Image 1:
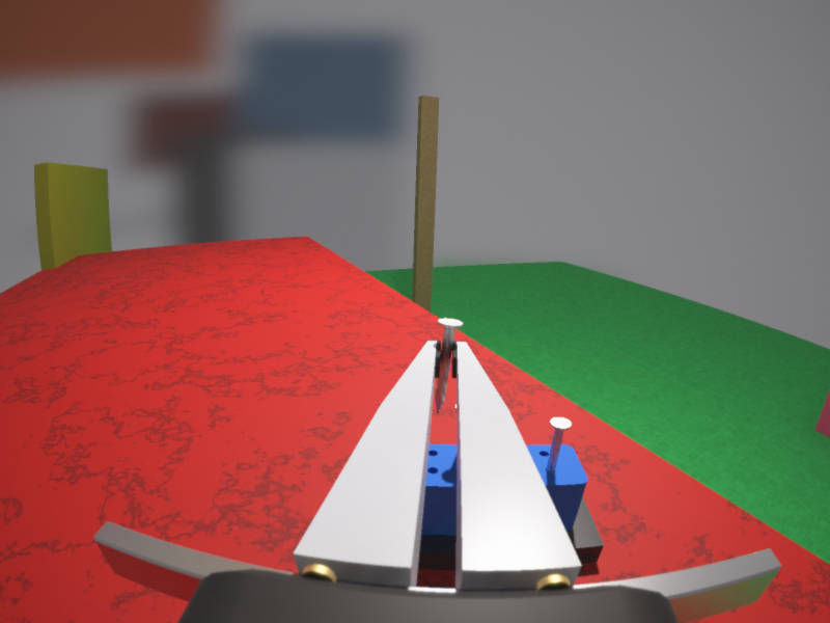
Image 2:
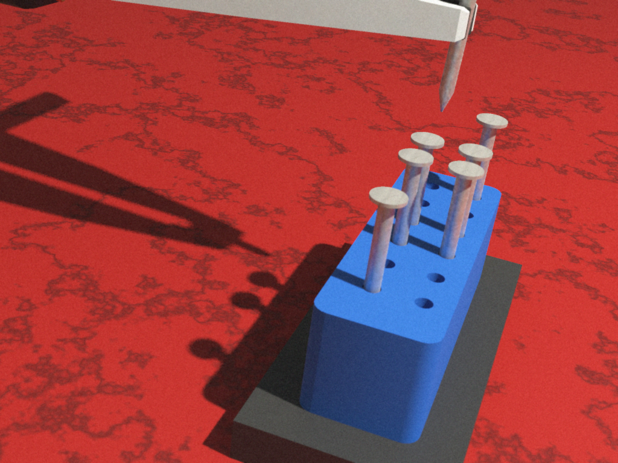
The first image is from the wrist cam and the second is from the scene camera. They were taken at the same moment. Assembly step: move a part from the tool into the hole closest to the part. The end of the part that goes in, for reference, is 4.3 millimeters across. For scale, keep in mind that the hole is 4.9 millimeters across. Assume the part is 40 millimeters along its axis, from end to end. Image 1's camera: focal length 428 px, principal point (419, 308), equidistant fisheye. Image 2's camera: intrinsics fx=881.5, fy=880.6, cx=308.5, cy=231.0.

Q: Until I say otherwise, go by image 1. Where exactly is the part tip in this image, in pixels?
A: (437, 413)

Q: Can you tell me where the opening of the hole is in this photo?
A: (432, 470)

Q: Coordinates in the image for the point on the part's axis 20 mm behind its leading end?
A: (444, 369)

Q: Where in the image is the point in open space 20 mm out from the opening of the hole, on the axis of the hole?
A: (435, 433)

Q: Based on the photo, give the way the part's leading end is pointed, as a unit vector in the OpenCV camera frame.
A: [-0.11, 0.96, 0.24]

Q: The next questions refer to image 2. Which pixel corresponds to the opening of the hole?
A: (421, 203)

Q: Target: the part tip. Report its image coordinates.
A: (441, 111)

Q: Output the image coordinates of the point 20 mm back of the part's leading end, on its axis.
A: (457, 46)

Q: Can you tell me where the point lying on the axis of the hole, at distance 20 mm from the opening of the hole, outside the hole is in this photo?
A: (434, 142)

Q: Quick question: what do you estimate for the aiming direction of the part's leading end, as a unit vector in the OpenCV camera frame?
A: [-0.13, 0.82, 0.55]

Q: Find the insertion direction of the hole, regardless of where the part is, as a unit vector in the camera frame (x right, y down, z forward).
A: [-0.12, 0.87, 0.48]

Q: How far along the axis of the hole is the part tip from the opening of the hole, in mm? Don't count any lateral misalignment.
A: 30.1 mm

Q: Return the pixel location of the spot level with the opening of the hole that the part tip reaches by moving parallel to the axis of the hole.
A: (422, 204)

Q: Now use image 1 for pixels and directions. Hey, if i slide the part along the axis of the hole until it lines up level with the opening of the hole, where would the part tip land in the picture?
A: (434, 470)

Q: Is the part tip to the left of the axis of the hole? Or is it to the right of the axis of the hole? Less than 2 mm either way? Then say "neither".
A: neither

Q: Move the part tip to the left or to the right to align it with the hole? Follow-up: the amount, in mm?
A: 0.6 mm left

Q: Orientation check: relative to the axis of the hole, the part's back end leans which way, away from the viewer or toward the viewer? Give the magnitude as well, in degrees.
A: 3 deg away

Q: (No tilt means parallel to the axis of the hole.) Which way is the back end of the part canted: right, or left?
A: It's canted right.

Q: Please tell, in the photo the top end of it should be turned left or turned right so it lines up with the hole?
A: left

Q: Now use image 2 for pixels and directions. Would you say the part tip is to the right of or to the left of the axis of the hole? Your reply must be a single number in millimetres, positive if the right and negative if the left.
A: 0.2

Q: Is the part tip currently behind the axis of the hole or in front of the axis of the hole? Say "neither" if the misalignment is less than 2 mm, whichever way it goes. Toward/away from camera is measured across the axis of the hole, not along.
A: neither
